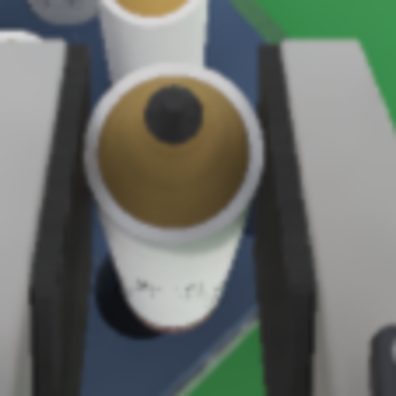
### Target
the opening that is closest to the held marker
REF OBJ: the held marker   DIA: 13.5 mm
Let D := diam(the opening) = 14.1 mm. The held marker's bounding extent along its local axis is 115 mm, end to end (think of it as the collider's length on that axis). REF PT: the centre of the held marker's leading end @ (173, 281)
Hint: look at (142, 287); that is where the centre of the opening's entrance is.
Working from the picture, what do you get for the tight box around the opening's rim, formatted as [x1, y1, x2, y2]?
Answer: [93, 237, 191, 339]

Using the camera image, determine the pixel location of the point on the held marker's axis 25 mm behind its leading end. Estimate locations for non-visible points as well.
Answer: (173, 260)

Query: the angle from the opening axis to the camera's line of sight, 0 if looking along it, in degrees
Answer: 5

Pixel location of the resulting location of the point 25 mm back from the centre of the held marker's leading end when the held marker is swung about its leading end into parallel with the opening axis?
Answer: (173, 260)

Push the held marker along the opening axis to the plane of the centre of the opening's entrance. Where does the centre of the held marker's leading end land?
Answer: (173, 285)

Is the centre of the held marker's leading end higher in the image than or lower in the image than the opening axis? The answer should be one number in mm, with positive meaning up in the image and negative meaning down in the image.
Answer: +0.3

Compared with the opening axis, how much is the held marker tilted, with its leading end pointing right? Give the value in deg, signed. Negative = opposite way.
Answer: 0
